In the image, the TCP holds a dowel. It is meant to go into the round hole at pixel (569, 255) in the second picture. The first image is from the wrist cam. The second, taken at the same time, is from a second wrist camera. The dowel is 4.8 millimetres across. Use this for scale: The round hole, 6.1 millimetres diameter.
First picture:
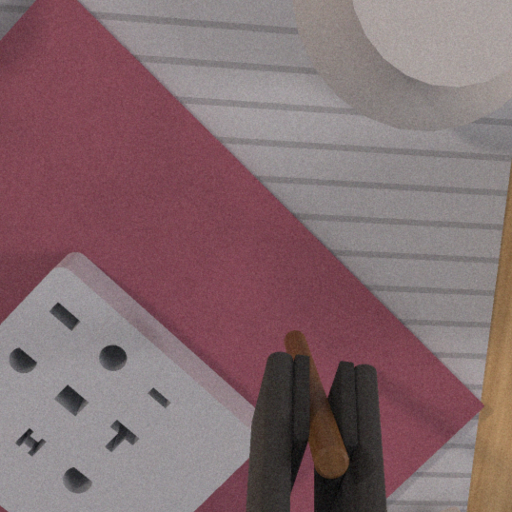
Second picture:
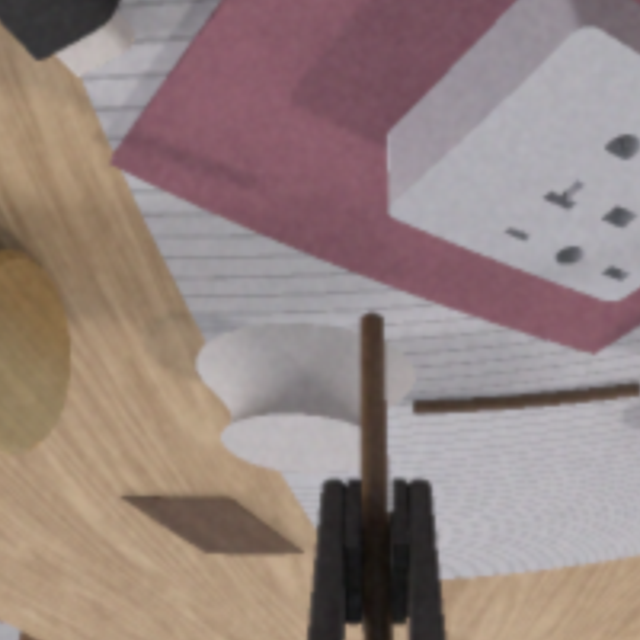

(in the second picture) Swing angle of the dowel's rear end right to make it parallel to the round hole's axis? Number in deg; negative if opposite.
-1
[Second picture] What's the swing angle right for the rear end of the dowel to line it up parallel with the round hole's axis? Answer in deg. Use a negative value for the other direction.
-1
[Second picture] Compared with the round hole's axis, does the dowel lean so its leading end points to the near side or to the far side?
Near side
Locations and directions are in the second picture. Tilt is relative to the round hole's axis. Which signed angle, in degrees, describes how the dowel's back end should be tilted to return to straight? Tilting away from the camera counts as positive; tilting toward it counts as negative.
-2°
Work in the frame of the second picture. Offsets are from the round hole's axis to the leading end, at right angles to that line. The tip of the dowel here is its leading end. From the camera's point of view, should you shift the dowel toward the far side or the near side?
The near side
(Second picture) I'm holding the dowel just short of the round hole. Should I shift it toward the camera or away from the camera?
I should shift it toward the camera.
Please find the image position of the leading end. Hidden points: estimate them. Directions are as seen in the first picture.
(294, 340)
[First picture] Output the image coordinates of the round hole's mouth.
(113, 358)
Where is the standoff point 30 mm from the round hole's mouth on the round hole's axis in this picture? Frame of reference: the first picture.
(93, 404)
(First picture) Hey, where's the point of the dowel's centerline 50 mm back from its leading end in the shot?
(316, 413)
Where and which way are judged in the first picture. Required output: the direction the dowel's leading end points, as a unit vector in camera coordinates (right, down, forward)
[-0.09, -0.24, 0.97]
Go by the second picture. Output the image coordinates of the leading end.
(371, 316)
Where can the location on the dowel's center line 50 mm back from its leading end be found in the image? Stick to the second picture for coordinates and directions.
(376, 556)
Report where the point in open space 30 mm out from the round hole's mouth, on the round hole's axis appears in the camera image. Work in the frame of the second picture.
(595, 387)
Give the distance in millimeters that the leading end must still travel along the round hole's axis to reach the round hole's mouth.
5.5 mm
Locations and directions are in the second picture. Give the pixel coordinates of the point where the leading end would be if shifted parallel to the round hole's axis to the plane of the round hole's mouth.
(371, 294)
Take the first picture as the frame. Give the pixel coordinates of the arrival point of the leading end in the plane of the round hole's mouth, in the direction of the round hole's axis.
(292, 333)
